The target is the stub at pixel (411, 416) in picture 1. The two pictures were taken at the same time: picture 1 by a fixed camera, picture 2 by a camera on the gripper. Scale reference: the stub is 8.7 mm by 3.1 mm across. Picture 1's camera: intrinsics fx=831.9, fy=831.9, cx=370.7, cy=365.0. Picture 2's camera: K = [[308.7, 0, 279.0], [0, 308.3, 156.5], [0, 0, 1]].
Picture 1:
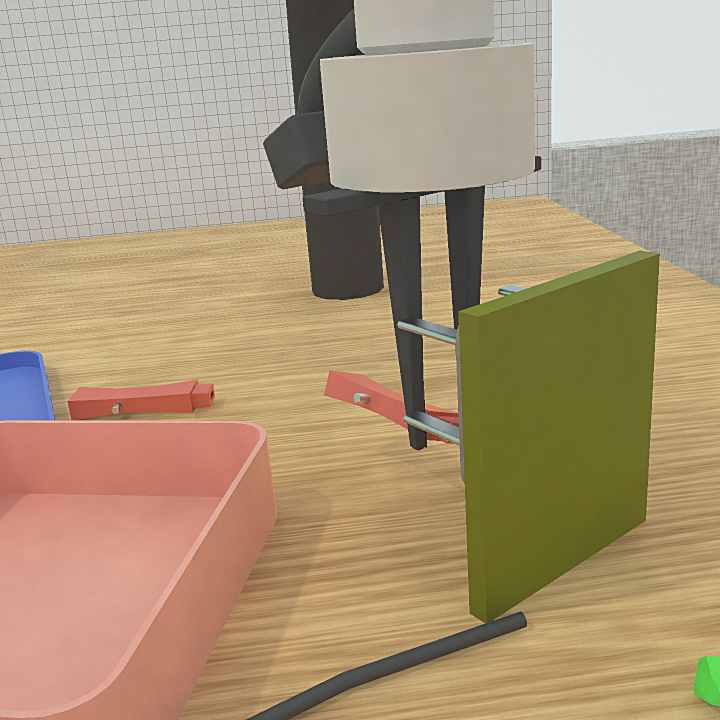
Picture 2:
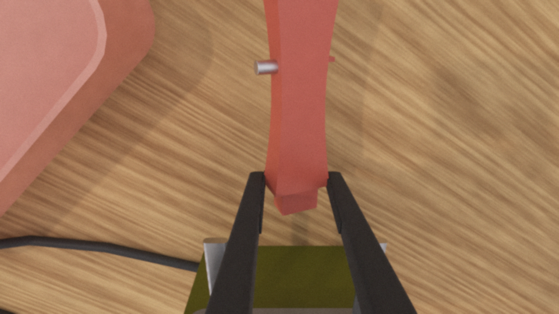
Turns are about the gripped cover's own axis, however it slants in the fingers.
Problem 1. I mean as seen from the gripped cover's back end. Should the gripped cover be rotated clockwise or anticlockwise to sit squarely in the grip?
Clockwise
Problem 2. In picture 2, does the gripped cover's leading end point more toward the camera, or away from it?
Away
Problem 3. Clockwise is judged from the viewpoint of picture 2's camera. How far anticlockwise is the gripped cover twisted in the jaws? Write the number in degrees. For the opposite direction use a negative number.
22.7
